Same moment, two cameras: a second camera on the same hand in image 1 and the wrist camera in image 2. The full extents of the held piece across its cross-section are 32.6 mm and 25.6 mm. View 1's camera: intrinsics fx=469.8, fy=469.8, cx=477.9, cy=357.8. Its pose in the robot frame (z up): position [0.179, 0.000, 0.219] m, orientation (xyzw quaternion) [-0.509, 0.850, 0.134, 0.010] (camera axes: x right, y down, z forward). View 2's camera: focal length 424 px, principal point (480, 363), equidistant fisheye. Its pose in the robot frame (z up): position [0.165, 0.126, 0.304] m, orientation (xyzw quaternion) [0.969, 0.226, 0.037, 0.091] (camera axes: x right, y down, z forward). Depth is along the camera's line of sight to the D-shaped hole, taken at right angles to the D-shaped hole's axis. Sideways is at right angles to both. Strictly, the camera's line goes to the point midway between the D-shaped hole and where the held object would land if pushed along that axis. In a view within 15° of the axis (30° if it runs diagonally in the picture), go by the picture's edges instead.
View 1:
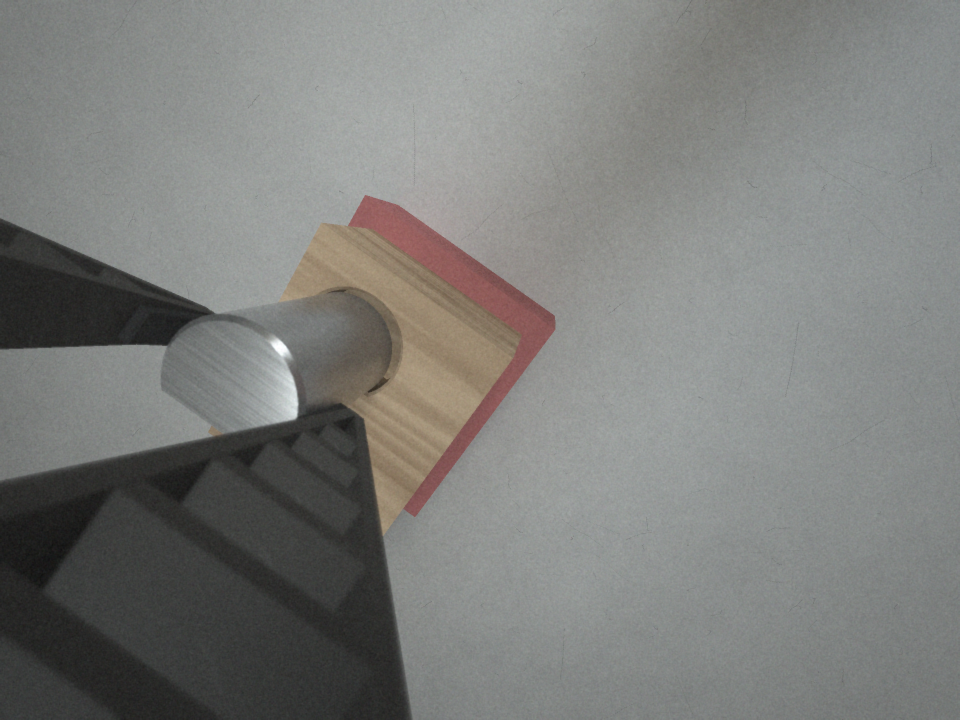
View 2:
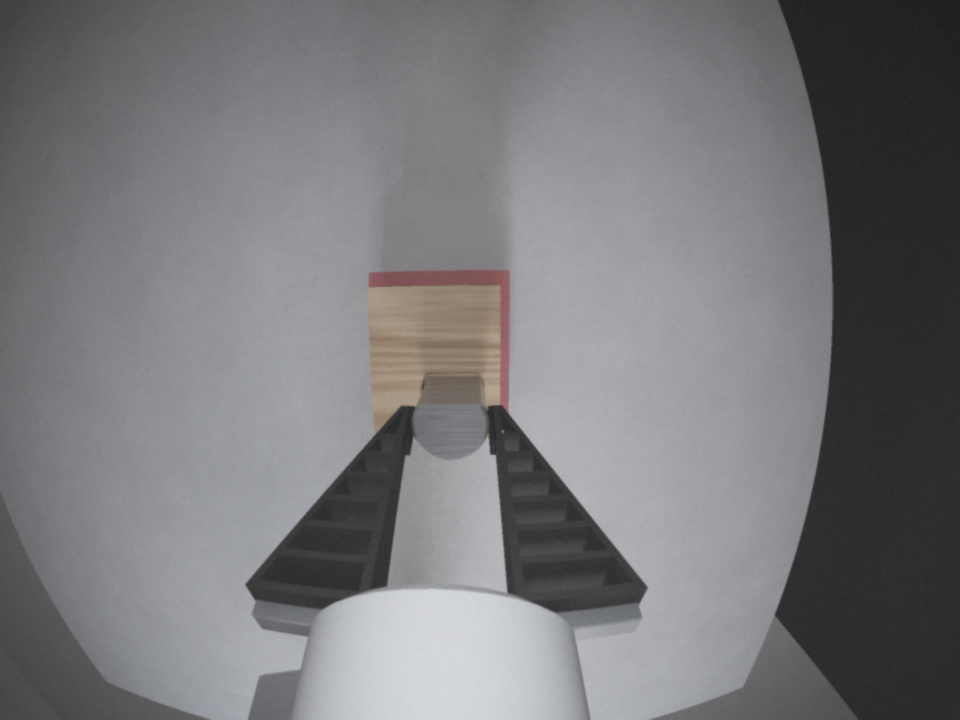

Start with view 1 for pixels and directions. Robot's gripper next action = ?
It's lined up and straight, so push it straight in.
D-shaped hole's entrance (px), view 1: (347, 344)
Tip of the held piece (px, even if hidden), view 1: (343, 344)
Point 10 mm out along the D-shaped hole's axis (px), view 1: (333, 350)
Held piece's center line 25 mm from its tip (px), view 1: (301, 362)
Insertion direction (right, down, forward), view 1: [0.15, -0.22, 0.96]
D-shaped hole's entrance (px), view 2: (452, 392)
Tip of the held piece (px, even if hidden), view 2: (453, 392)
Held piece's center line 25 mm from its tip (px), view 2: (452, 406)
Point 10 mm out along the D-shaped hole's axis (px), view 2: (451, 397)
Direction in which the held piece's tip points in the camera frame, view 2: [-0.03, -0.19, 0.98]
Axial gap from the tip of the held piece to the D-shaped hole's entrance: 2 mm
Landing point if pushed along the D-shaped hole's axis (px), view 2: (453, 391)
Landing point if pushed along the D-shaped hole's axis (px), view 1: (345, 343)
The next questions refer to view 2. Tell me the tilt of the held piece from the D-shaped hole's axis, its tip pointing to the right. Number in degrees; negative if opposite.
0
